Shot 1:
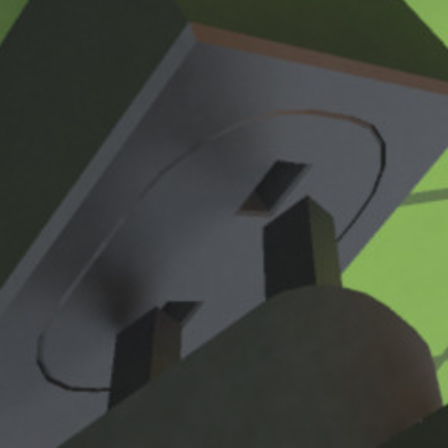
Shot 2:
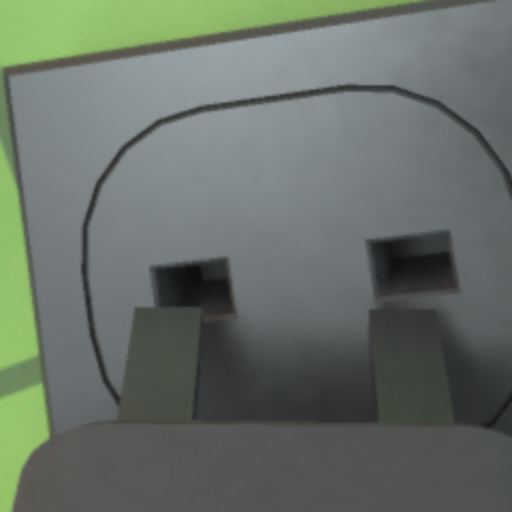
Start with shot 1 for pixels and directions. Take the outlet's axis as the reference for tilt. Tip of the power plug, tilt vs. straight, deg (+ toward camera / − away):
-23°
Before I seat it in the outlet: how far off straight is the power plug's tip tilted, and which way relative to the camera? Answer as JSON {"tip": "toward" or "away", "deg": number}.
{"tip": "away", "deg": 23}
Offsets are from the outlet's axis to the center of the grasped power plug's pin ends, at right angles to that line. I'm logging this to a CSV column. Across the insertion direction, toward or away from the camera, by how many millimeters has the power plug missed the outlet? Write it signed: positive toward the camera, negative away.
3
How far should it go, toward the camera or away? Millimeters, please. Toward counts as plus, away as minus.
-3 mm
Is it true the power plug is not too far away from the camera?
Yes
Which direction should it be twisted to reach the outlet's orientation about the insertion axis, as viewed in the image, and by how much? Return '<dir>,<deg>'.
counterclockwise,12
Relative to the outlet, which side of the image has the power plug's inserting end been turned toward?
Right
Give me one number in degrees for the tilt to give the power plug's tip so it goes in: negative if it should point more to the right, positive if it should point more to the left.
+21°
